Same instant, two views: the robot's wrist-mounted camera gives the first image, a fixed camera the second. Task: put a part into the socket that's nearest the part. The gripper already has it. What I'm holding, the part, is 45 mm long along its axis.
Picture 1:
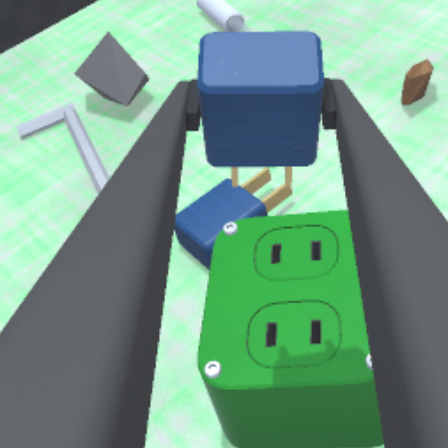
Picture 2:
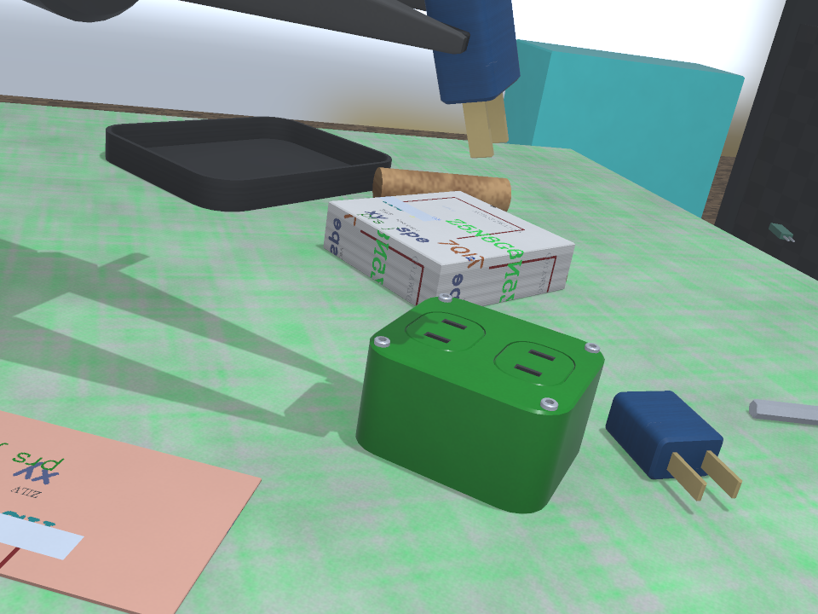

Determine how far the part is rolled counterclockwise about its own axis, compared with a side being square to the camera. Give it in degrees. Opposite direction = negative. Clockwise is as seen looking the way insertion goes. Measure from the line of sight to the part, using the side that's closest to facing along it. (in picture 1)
0
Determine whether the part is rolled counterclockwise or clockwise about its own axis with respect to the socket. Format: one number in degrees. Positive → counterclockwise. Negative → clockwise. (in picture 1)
2
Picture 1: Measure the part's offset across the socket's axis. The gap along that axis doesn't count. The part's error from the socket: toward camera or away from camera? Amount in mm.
Away from camera, 2.9 mm.
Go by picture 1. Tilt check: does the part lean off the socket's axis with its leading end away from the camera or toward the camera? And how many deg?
18 deg away
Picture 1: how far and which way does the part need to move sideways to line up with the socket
2.0 mm left
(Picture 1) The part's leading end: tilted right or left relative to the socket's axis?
Left
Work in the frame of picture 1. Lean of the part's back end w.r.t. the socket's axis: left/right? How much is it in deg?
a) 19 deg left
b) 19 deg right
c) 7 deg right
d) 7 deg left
c
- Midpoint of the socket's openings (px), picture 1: (293,332)
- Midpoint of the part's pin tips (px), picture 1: (261,176)
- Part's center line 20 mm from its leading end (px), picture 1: (261,129)
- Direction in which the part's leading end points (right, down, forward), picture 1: [0.01, 0.62, 0.78]
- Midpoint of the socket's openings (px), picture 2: (445,330)
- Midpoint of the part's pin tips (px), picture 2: (490,149)
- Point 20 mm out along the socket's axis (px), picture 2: (457,270)
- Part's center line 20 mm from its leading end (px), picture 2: (479,77)
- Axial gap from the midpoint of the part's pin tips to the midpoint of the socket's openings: 57.7 mm
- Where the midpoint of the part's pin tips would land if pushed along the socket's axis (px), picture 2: (453,335)
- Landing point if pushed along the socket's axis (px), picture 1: (298,322)
